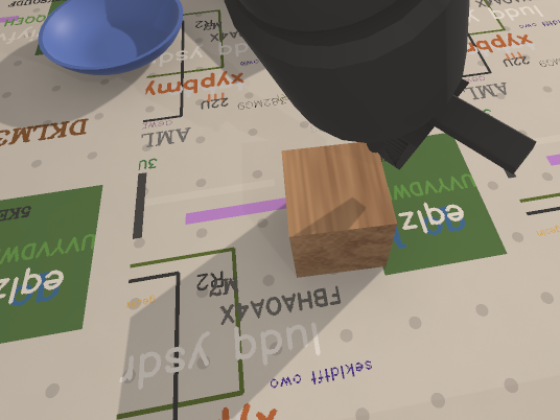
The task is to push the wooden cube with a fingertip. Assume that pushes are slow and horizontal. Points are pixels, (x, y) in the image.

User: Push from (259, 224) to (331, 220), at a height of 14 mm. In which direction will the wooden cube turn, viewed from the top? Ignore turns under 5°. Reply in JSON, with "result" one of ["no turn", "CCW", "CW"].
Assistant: {"result": "no turn"}
